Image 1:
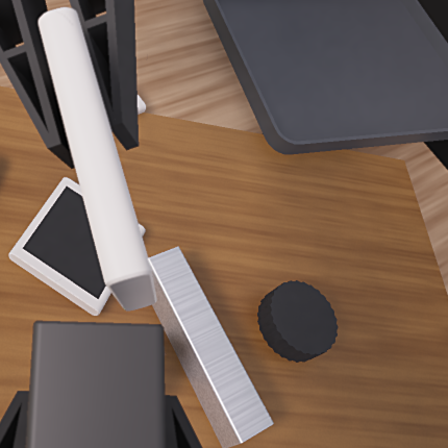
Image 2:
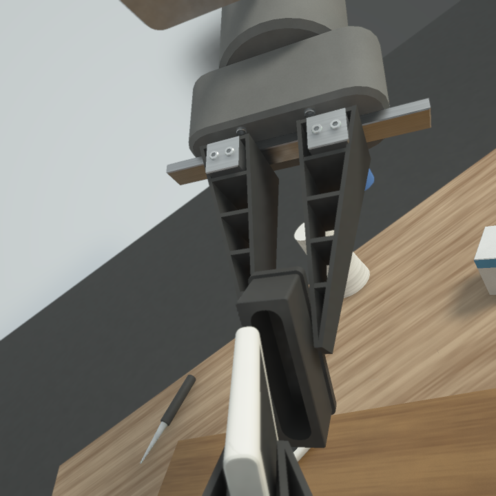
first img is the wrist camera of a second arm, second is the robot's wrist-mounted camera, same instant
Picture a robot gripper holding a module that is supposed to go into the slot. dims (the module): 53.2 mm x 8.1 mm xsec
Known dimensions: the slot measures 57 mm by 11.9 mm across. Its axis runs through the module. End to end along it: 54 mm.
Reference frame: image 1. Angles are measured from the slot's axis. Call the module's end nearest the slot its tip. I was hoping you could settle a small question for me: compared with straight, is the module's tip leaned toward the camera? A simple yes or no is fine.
Yes

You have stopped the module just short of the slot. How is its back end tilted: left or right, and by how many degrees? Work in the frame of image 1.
Left, 16°

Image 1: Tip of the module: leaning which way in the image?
Right

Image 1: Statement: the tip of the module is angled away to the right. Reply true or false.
true

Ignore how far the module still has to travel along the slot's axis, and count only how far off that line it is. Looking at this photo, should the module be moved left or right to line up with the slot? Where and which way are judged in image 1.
It should be moved left.

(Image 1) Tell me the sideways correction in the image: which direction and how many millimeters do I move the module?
Left, 7.5 mm
